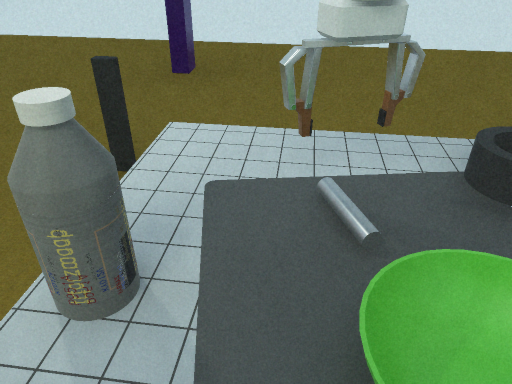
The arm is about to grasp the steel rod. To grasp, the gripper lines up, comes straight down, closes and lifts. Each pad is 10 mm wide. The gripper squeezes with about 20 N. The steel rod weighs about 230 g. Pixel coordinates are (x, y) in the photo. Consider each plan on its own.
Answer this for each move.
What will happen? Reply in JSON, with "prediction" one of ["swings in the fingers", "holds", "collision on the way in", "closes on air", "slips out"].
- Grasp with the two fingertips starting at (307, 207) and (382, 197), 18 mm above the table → {"prediction": "slips out"}
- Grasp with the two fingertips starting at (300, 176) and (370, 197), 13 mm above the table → {"prediction": "slips out"}
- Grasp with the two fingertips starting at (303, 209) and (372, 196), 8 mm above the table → {"prediction": "holds"}
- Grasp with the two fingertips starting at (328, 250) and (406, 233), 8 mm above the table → {"prediction": "holds"}
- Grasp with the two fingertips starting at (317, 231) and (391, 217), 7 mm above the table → {"prediction": "holds"}
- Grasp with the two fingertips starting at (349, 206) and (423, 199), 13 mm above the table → {"prediction": "collision on the way in"}
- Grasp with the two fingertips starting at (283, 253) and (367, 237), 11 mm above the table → {"prediction": "collision on the way in"}
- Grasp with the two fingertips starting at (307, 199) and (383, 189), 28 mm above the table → {"prediction": "closes on air"}
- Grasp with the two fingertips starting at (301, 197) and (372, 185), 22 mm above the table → {"prediction": "closes on air"}
